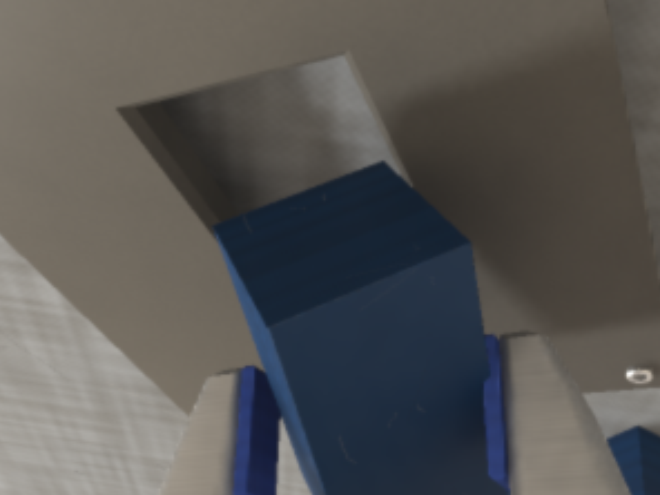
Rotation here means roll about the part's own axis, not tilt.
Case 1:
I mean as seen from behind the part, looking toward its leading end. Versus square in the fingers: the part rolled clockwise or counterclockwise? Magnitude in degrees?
Clockwise, 9°
